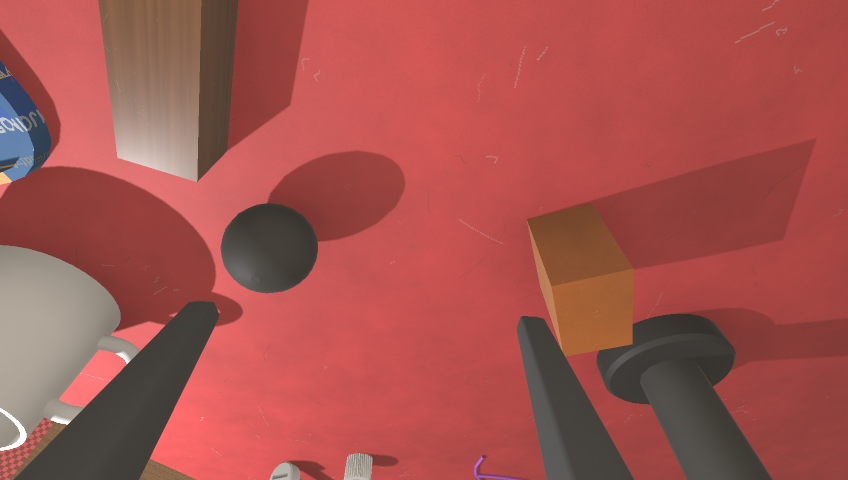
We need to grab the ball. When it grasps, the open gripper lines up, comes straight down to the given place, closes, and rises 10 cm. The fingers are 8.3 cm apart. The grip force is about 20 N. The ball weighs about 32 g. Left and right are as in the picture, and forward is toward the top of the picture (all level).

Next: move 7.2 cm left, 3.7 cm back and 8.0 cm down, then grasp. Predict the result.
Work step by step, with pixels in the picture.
Open fingertips: [169, 236] and [336, 245]
Their height above the table: 2.7 cm
Way in: clear.
The fingers overlap it by 2.0 cm from their tips.
Width at the pads: 4.3 cm
Once gripped, the pads press on it about 20° from head-on.
Weight: about 32 g
Center of mass: [271, 248], 0.7 cm horizontally from the middle of where it's gripped
The pads can hold that.
Answer: It's held firmly, and lifts cleanly.

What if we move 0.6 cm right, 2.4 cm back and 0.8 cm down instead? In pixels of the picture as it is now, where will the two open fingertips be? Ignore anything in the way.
[271, 338] and [521, 348]

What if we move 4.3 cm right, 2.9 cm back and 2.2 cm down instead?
[389, 317] and [610, 327]

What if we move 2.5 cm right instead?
[308, 309] and [607, 323]
